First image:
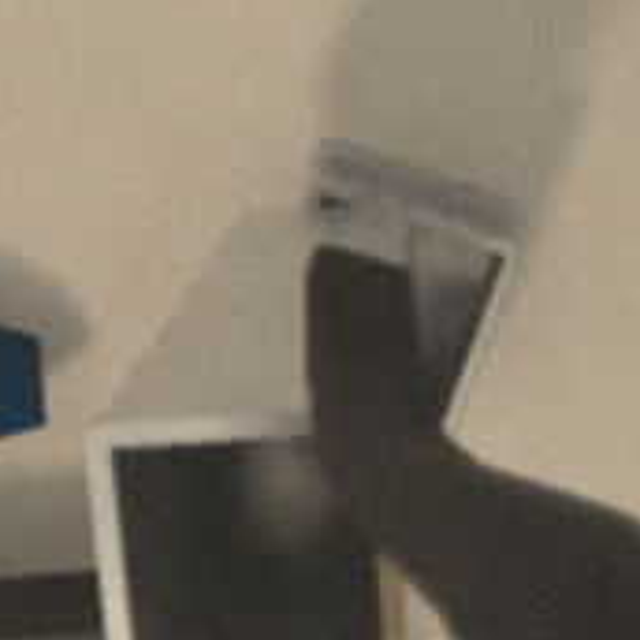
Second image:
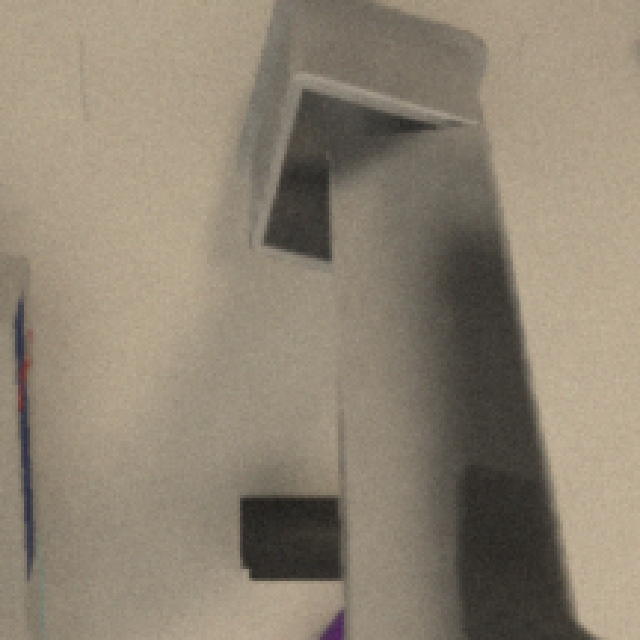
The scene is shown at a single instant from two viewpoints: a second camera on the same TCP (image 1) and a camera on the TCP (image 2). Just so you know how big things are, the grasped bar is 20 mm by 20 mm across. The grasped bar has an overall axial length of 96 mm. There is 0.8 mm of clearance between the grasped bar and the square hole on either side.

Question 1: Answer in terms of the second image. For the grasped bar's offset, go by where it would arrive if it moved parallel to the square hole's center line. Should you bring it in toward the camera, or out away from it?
In toward the camera

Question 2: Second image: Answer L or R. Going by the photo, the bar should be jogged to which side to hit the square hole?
L

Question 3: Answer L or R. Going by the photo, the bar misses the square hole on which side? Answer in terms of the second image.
R

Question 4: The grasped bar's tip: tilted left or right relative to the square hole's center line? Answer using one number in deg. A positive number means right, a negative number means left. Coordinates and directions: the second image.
0

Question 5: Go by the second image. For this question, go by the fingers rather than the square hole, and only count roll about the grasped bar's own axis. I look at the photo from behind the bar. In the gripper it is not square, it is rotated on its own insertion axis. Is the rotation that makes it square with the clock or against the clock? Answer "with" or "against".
with

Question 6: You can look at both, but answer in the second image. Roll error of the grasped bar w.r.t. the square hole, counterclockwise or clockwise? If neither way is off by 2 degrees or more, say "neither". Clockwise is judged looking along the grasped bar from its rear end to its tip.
Counterclockwise

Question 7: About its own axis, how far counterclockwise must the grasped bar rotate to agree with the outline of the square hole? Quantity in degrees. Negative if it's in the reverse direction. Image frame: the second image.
-23

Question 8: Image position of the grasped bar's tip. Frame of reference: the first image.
(326, 296)

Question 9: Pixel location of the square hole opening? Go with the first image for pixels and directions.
(382, 315)

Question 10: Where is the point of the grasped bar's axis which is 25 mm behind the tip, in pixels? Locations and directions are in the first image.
(313, 342)

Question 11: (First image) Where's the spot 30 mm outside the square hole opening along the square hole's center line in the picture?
(375, 373)

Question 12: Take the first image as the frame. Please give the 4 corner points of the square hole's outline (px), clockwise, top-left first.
(323, 192), (506, 256), (440, 433), (262, 372)

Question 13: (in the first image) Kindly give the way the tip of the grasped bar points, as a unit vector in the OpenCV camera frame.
[0.08, -0.31, 0.95]

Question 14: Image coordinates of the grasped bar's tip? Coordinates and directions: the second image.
(415, 207)

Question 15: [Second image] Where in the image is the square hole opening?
(364, 191)

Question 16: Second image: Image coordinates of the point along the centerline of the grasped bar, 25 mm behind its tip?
(426, 316)

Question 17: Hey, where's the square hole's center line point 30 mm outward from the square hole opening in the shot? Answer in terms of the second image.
(373, 324)

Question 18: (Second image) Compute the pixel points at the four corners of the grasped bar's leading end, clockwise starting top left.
(326, 141), (488, 123), (497, 268), (346, 285)

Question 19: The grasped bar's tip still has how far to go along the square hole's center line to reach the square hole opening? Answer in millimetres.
0.6 mm

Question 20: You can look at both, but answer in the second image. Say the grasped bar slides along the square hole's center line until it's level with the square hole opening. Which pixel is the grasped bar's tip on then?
(414, 205)

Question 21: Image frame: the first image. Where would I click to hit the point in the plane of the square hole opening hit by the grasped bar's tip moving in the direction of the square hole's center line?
(327, 295)
